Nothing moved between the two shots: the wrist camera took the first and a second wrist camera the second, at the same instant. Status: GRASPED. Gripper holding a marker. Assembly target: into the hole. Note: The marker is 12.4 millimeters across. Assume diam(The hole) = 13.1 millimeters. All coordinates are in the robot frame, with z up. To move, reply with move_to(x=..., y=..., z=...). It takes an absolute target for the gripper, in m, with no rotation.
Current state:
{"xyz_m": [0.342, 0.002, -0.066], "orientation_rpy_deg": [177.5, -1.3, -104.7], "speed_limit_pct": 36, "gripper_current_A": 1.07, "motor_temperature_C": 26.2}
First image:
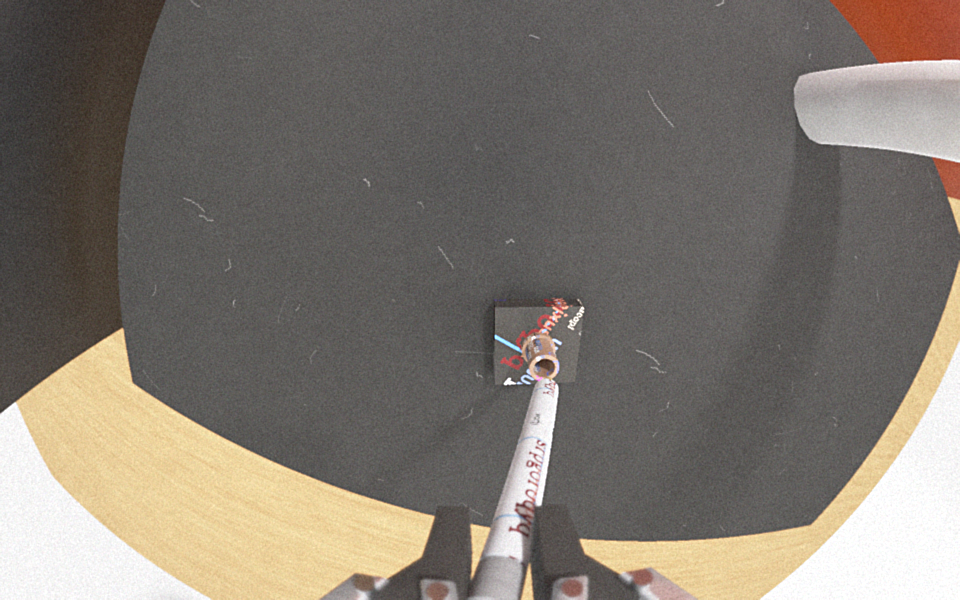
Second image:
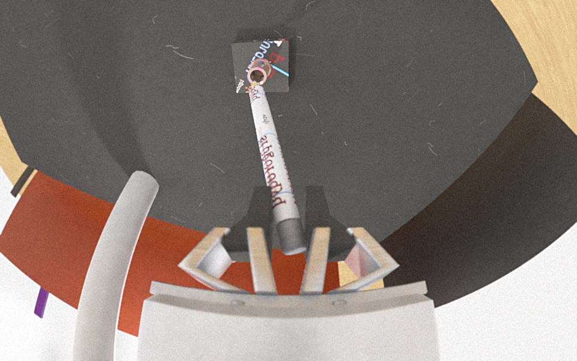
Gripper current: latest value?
1.07 A
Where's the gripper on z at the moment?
-0.066
